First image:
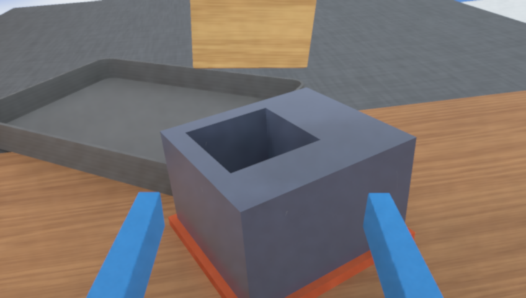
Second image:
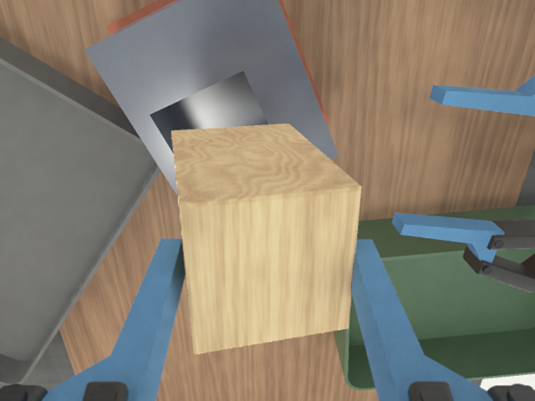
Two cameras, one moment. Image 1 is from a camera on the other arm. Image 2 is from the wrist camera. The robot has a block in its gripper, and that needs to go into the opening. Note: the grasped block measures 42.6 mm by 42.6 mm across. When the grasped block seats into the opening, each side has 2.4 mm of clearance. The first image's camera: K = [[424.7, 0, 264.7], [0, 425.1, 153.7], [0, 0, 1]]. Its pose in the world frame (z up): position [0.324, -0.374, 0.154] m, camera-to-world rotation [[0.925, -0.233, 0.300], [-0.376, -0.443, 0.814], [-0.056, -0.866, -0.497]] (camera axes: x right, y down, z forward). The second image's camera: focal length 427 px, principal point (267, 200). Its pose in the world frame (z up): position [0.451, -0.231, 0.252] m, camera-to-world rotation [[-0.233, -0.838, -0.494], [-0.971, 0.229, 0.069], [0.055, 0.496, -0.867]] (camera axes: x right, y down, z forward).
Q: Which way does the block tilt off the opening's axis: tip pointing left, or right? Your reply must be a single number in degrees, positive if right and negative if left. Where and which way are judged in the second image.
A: -9.3

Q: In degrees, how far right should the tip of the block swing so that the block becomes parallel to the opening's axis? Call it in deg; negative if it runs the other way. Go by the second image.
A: 9.3
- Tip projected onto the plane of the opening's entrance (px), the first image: (253, 142)
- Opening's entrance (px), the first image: (250, 136)
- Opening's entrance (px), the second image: (219, 138)

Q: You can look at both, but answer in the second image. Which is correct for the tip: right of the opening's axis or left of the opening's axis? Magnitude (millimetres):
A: 7.2 mm right

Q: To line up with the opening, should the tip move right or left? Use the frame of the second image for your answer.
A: Left
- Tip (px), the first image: (245, 44)
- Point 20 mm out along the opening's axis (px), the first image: (247, 97)
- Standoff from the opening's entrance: 46.0 mm
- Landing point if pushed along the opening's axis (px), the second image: (234, 137)
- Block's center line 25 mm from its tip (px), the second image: (245, 208)
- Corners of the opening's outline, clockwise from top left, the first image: (185, 132), (265, 107), (320, 139), (230, 173)
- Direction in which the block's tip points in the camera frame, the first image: [-0.07, 0.78, 0.63]
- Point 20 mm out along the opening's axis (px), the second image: (217, 155)
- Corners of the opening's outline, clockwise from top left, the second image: (149, 114), (243, 70), (284, 159), (199, 196)
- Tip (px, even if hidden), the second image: (233, 181)

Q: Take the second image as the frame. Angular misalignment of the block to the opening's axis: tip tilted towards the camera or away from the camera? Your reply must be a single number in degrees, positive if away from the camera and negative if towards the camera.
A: 6.7

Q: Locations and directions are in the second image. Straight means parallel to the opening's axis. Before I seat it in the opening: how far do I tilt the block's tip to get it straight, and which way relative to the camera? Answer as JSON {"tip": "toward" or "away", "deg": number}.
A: {"tip": "toward", "deg": 6.7}
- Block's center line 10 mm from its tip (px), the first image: (246, 20)

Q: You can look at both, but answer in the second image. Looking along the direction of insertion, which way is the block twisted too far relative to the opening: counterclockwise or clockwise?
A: clockwise

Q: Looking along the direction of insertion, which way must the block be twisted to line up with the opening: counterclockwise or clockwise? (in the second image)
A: counterclockwise

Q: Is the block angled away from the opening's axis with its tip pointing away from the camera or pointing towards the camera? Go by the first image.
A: Away

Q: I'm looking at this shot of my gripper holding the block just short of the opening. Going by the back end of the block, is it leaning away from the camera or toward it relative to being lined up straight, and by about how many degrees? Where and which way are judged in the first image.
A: Toward the camera, 9.5°
